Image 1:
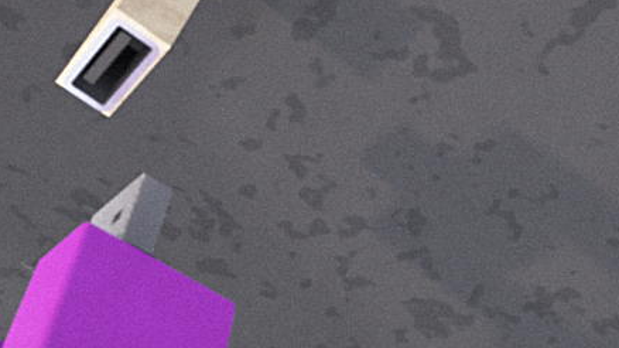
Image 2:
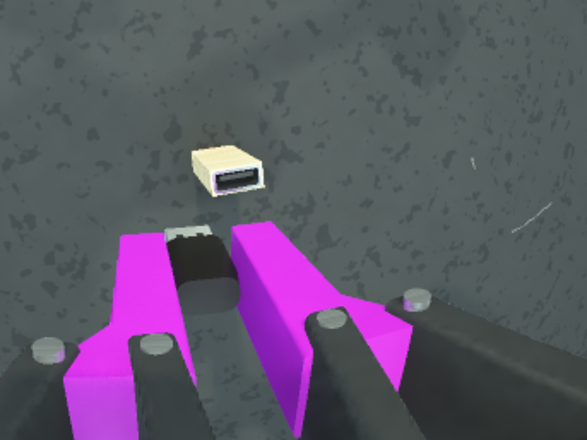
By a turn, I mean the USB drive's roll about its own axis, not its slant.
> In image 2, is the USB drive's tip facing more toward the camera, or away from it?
away

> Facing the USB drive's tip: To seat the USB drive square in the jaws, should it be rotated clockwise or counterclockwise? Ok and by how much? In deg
0.0°

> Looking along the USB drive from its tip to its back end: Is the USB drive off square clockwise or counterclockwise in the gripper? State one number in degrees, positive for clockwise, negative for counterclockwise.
0.0
